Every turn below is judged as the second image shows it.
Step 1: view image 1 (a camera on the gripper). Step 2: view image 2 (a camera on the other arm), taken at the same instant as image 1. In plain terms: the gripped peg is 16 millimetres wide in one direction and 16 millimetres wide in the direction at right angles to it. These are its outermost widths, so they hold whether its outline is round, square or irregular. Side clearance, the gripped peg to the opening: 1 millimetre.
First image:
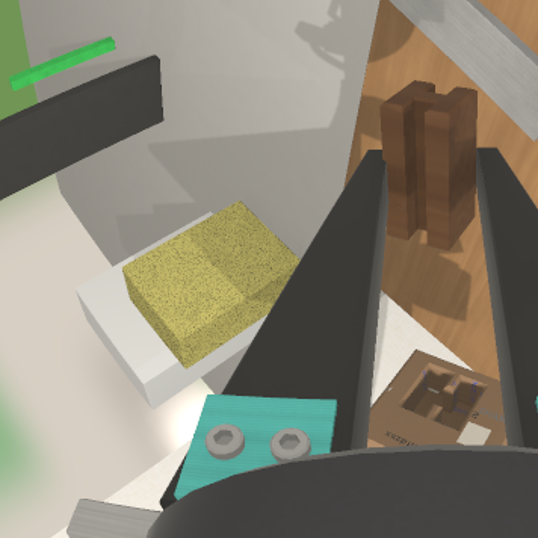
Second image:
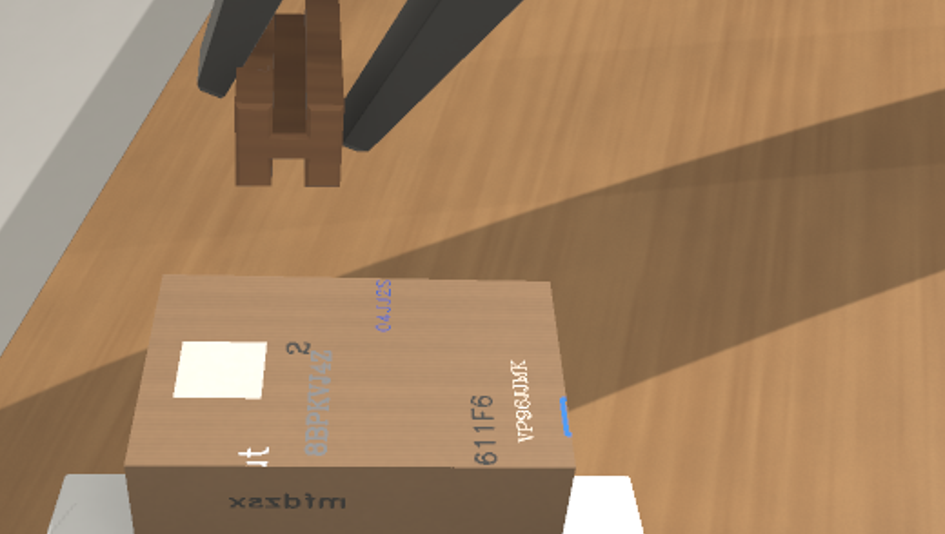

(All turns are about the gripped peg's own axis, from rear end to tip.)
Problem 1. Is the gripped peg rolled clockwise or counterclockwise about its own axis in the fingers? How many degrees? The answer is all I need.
counterclockwise, 25°

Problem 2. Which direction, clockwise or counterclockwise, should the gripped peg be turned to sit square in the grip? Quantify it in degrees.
clockwise, 25°
